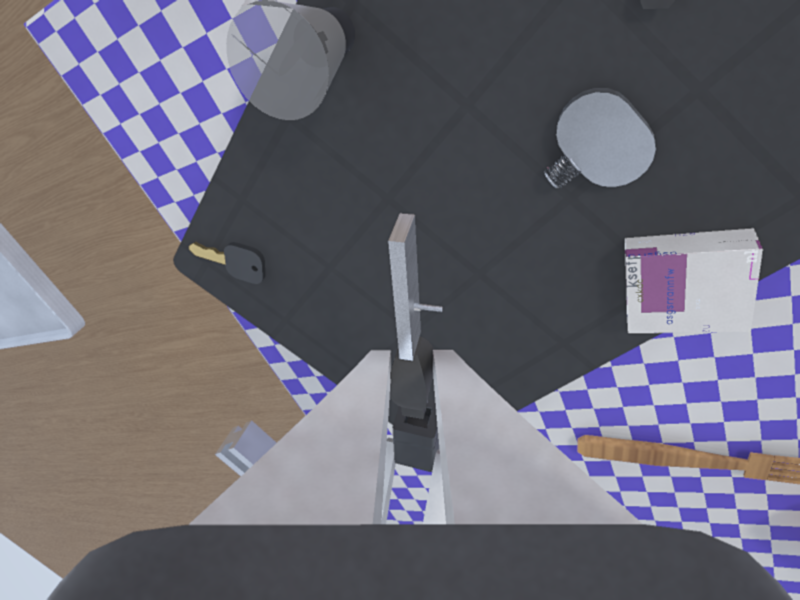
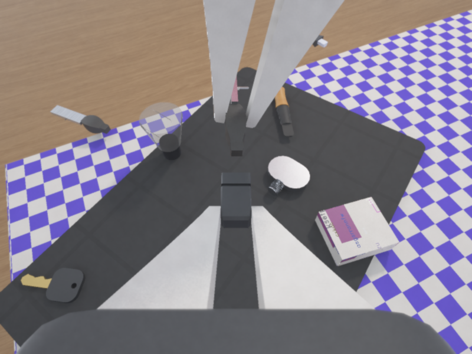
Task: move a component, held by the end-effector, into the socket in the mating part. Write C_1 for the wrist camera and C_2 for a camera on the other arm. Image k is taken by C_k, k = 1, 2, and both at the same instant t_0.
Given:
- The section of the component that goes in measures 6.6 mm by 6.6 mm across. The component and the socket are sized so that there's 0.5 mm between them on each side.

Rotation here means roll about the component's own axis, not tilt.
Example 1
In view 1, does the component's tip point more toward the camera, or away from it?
away
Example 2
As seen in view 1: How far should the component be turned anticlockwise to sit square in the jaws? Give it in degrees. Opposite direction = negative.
13.0
